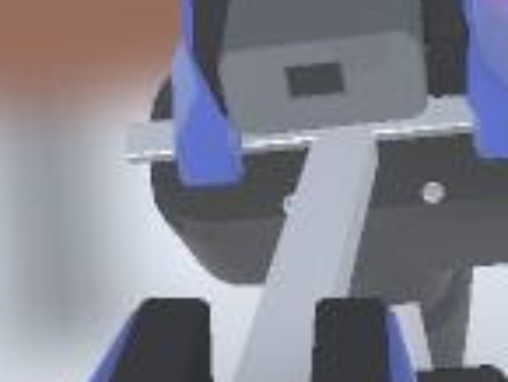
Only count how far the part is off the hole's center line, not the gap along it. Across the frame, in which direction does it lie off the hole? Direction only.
right

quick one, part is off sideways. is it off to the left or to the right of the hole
to the right

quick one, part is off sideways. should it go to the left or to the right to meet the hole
to the left

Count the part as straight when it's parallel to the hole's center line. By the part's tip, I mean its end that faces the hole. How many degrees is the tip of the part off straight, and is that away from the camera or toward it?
6°, away from the camera

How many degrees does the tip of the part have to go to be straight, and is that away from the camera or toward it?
6°, toward the camera

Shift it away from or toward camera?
Away

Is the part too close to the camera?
Yes.

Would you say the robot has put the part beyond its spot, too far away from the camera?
No

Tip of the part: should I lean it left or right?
Left.
